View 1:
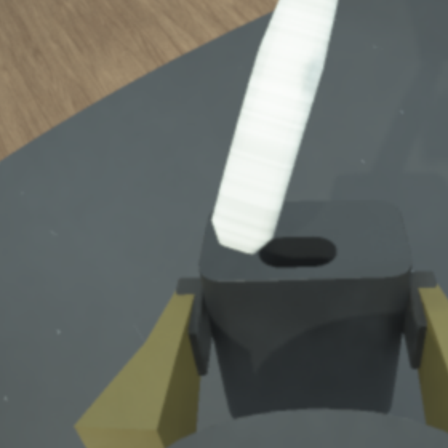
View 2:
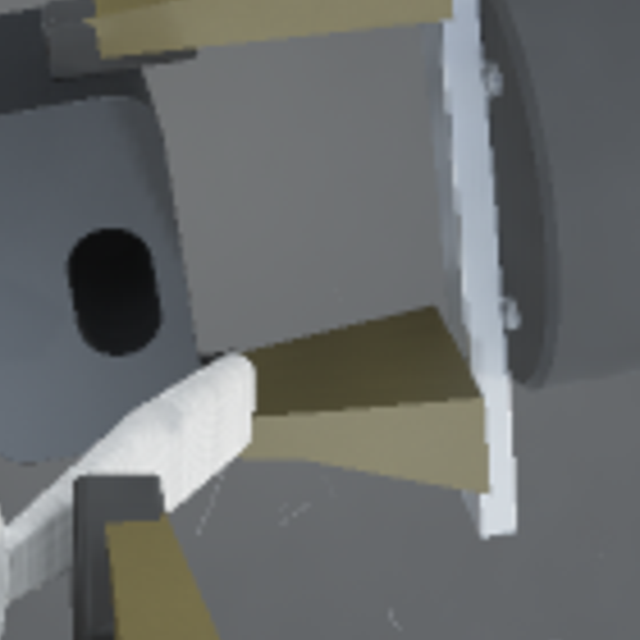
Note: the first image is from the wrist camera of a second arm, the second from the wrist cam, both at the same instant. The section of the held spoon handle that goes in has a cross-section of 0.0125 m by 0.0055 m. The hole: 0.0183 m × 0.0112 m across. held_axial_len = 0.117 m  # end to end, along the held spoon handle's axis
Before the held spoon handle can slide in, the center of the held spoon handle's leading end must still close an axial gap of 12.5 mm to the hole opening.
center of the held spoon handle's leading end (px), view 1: [237, 246]
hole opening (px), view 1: [297, 251]
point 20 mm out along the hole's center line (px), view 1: [295, 177]
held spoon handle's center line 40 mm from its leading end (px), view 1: [293, 49]
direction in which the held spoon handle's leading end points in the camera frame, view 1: [-0.29, 0.92, 0.26]
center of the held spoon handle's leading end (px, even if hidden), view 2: [239, 397]
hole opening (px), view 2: [114, 292]
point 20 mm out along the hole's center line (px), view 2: [126, 358]
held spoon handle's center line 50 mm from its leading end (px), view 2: [105, 496]
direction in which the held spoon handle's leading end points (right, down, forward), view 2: [0.35, -0.15, 0.93]
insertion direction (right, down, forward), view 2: [-0.05, -0.40, 0.91]
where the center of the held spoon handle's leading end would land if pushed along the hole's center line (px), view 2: [226, 355]
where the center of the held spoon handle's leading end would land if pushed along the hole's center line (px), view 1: [243, 292]

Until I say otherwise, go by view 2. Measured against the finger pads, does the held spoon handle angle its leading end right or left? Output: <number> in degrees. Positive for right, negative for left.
24

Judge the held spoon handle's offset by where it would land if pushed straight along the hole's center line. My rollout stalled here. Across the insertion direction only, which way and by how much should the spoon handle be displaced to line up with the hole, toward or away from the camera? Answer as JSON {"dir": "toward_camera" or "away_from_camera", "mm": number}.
{"dir": "toward_camera", "mm": 13}

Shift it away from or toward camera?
Toward

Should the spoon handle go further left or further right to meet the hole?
left

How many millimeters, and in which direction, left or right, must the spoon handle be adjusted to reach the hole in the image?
12 mm, left

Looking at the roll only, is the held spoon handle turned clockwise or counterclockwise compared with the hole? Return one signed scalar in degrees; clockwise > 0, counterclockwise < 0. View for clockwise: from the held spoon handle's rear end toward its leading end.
10

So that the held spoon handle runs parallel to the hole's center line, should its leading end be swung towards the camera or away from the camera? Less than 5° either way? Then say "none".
towards
